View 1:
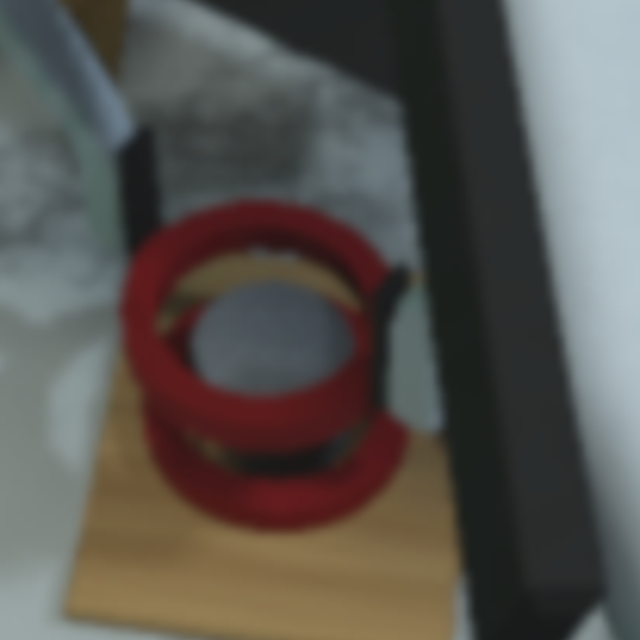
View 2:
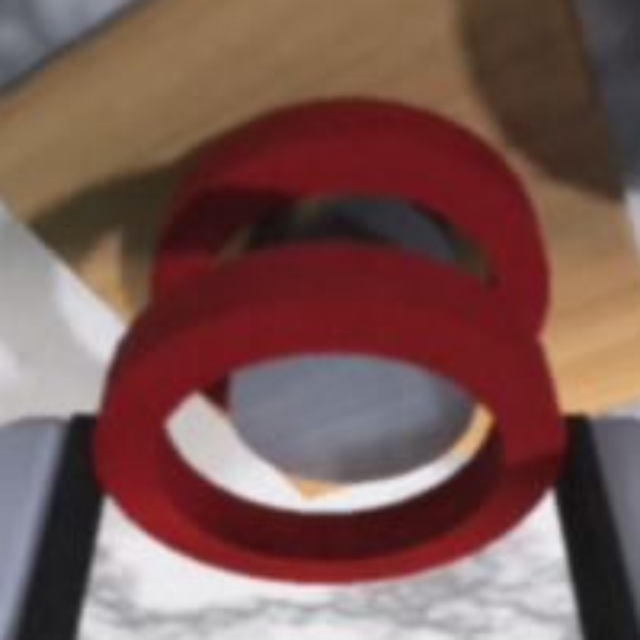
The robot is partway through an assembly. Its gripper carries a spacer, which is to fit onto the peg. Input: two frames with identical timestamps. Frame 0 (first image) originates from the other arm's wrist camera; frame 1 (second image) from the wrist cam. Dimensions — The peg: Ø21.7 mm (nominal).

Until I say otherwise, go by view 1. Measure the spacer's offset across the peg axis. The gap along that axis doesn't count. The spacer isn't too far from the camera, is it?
Yes, it is.

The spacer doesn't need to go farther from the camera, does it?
No, it doesn't.
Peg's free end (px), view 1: (273, 343)
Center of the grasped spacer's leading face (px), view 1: (260, 333)
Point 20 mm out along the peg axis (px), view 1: (271, 250)
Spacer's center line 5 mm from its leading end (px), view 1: (260, 311)
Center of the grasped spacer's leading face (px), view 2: (328, 421)
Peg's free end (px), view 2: (352, 414)
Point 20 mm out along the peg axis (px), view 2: (358, 624)
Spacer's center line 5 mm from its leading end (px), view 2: (329, 467)
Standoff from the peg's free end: 0.7 mm
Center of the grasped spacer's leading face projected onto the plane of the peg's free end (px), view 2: (328, 415)
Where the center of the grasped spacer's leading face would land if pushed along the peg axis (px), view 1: (260, 337)
